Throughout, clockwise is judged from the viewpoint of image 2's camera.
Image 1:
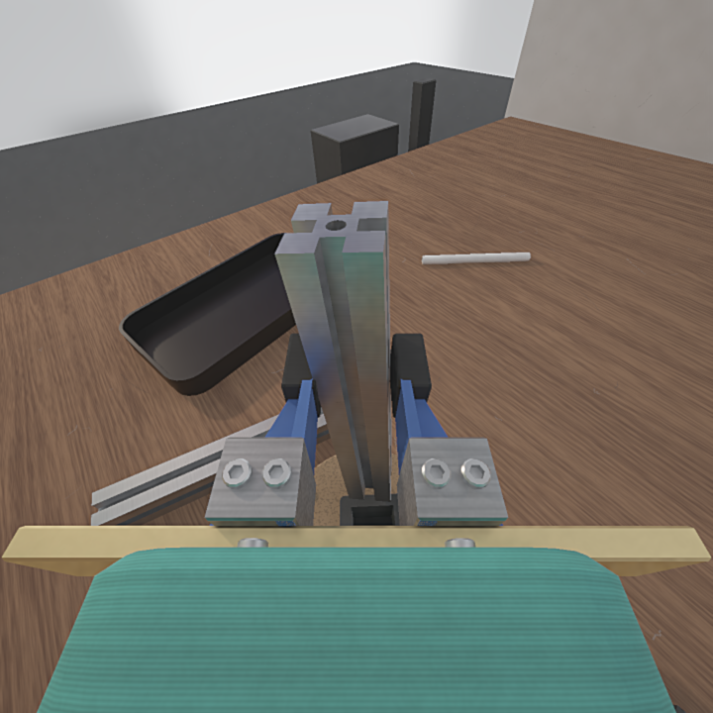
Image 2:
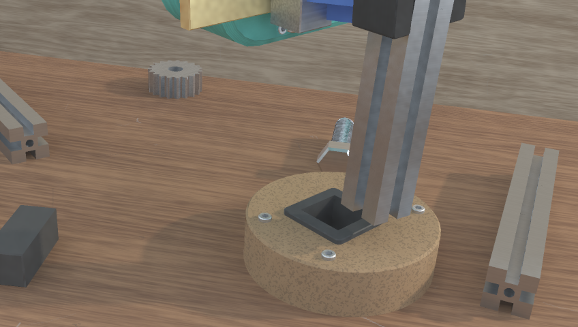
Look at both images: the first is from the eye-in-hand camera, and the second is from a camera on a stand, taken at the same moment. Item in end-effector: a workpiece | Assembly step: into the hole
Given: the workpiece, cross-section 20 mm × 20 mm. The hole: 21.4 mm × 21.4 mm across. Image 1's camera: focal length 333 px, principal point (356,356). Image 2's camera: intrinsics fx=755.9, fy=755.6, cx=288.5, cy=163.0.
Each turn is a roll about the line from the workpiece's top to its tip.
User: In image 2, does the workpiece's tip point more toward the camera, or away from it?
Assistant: away
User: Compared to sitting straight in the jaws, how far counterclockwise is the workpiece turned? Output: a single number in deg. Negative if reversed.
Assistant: -6.1
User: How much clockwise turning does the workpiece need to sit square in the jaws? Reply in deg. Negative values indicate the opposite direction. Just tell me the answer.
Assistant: -6.1
